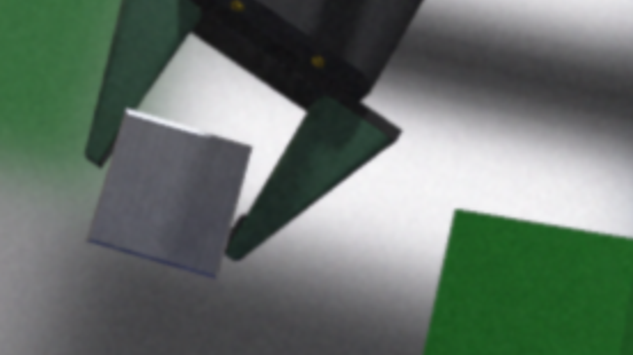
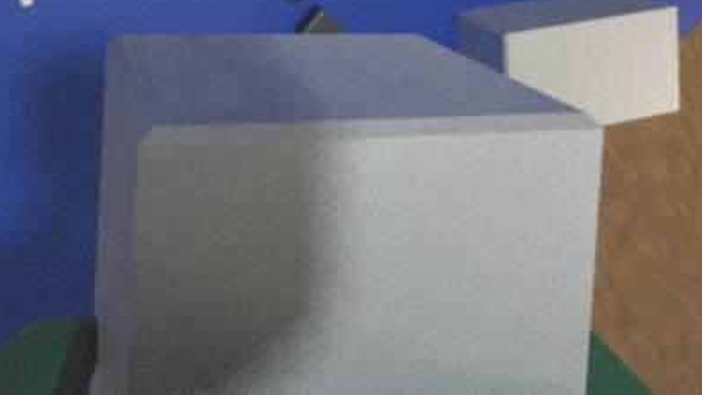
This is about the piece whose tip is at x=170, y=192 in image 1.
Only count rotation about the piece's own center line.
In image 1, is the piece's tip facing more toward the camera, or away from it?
toward
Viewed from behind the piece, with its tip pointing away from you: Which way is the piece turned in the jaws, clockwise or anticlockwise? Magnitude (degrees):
clockwise, 18.1°
